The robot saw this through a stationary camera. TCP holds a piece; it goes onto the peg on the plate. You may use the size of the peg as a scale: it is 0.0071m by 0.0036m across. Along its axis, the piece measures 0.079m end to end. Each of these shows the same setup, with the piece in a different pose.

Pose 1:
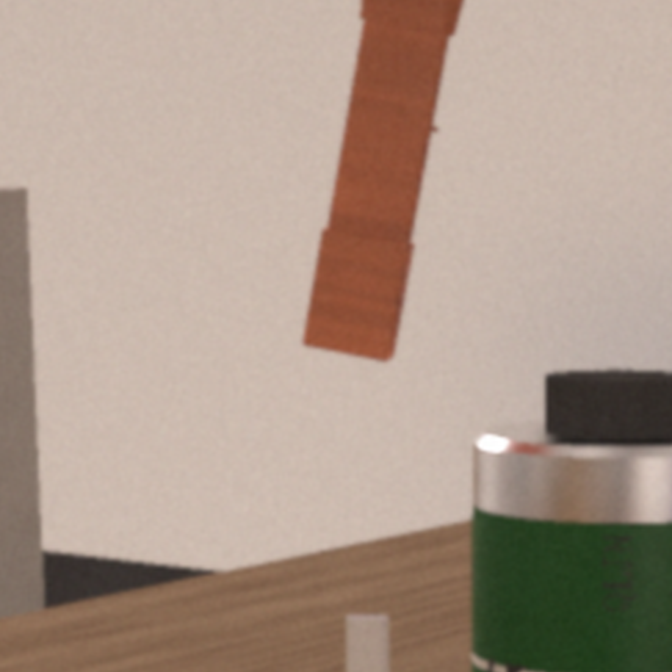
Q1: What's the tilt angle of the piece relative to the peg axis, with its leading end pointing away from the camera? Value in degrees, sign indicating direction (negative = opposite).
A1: +1

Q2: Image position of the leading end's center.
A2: (348, 351)

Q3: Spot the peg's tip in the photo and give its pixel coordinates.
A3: (367, 617)

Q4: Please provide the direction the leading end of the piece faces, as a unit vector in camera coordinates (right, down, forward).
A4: [-0.18, 0.94, 0.29]

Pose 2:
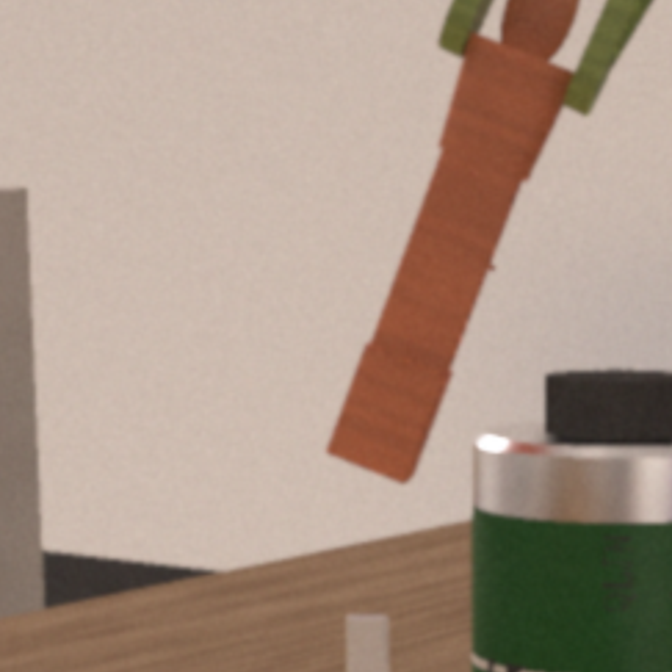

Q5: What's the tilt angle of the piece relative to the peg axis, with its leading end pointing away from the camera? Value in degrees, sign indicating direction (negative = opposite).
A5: +3

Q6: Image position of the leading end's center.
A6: (369, 465)

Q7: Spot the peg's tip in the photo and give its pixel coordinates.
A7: (367, 617)

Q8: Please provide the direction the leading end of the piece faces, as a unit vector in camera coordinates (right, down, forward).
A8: [-0.35, 0.88, 0.31]

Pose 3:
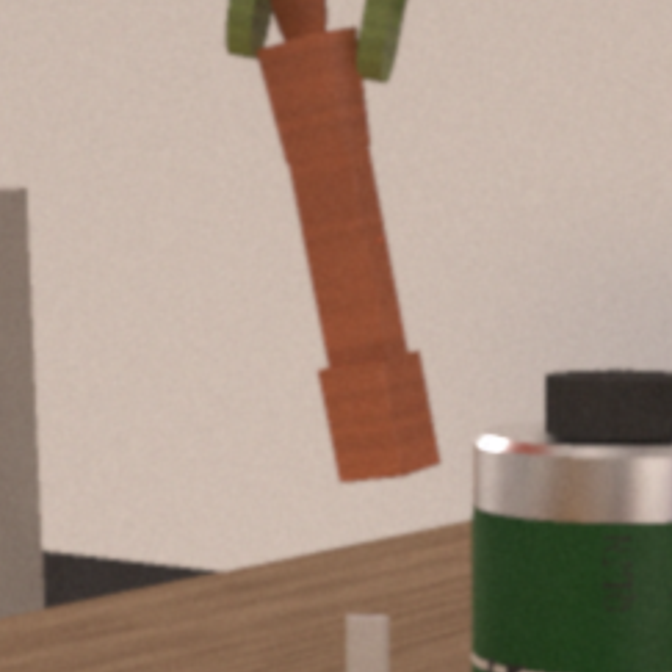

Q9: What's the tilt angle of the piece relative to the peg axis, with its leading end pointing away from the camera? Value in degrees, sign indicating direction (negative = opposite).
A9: -1

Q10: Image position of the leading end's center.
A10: (390, 473)

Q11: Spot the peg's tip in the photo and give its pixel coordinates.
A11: (367, 617)

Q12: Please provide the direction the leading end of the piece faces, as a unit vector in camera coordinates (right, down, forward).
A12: [0.19, 0.95, 0.26]

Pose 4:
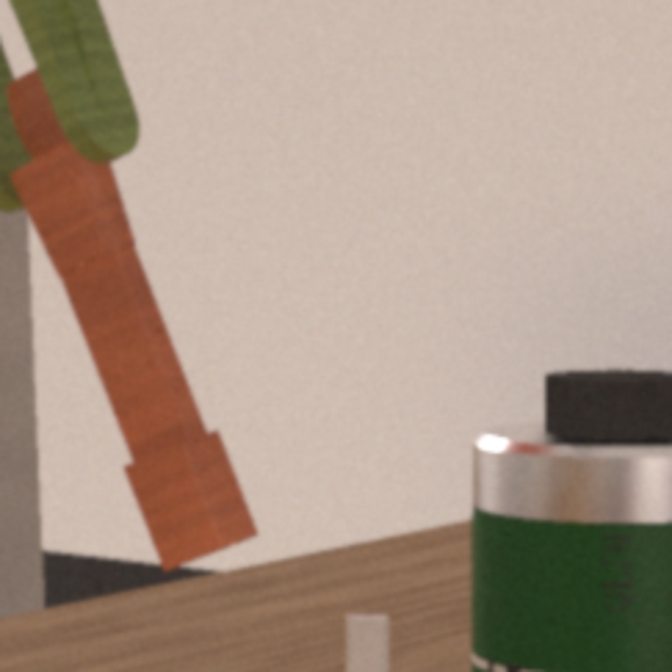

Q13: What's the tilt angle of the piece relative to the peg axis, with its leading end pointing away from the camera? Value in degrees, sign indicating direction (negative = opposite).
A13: -7

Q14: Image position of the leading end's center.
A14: (211, 553)

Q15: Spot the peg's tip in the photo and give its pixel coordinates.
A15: (367, 617)

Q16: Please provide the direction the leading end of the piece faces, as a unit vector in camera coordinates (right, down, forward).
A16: [0.36, 0.92, 0.15]

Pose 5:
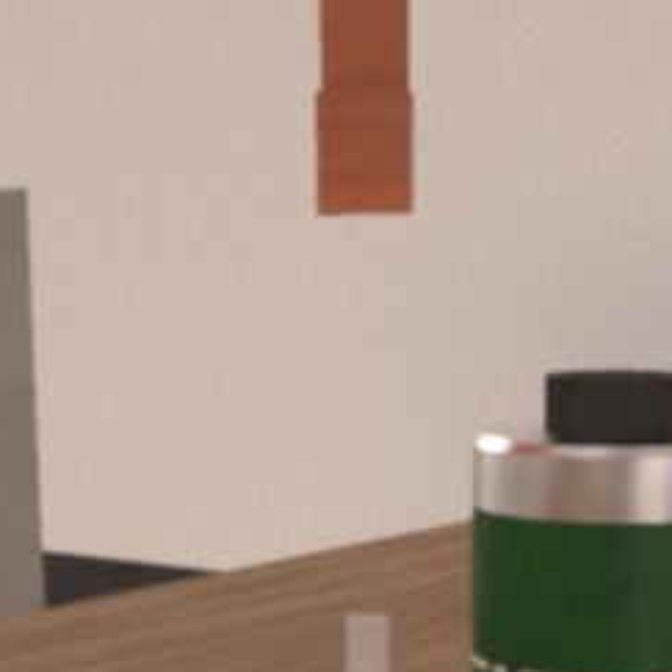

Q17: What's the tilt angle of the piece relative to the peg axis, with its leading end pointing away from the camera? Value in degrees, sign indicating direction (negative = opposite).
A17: 0

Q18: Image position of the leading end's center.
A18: (365, 214)

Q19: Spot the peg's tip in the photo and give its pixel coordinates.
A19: (367, 617)

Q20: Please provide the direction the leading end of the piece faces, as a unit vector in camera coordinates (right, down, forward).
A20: [0.01, 0.96, 0.28]

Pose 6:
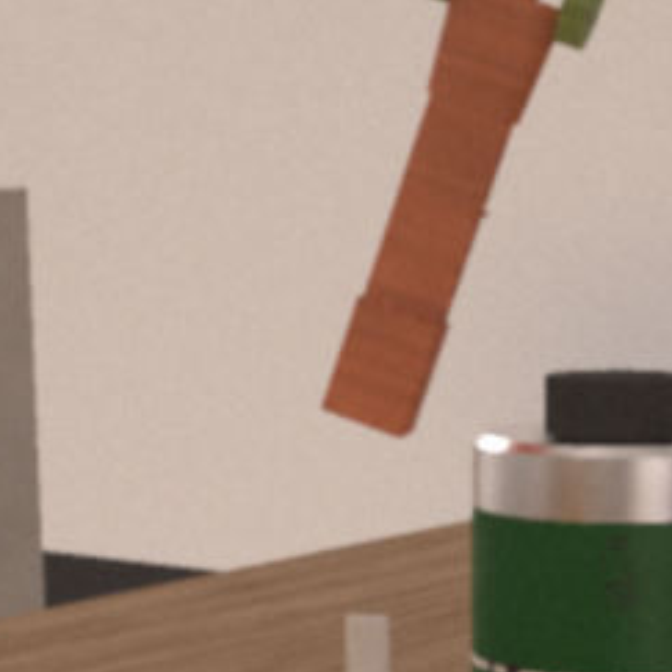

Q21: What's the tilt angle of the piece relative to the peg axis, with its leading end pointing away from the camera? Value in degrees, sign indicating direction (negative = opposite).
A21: +4

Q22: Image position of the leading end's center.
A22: (367, 421)

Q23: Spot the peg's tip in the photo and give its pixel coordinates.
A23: (367, 617)

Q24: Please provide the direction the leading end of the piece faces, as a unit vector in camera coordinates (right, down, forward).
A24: [-0.32, 0.89, 0.33]

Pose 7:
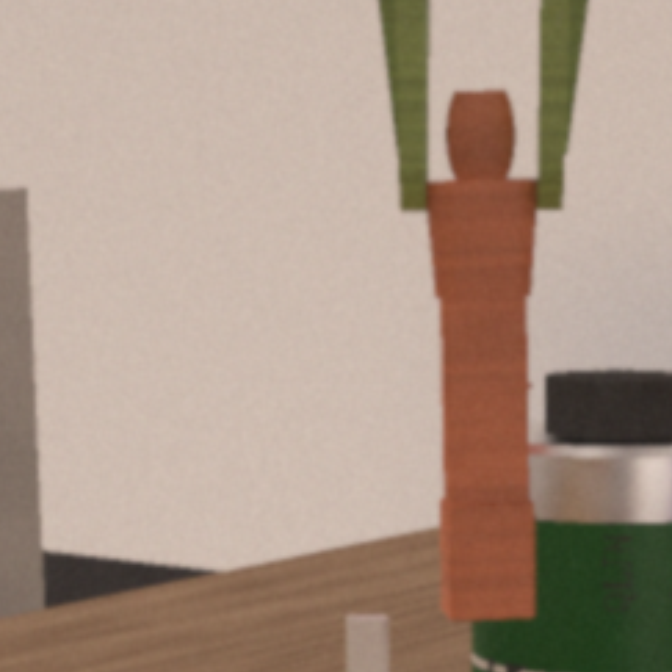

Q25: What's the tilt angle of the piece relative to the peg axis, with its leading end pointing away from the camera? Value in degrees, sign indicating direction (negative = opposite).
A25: +1

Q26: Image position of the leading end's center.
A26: (488, 613)

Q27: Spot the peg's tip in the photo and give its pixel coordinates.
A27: (367, 617)

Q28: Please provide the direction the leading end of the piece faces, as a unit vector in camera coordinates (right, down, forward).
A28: [0.03, 0.96, 0.29]

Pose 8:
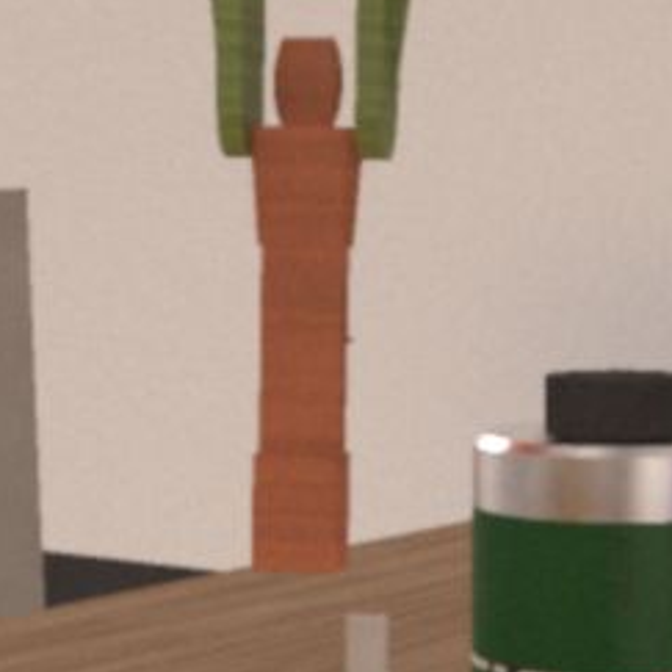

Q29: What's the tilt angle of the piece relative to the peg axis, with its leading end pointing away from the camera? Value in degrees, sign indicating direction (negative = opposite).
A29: -1

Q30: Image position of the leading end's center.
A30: (300, 568)

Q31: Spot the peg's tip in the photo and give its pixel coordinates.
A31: (367, 617)

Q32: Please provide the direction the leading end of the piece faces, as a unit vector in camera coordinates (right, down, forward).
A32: [-0.02, 0.97, 0.25]
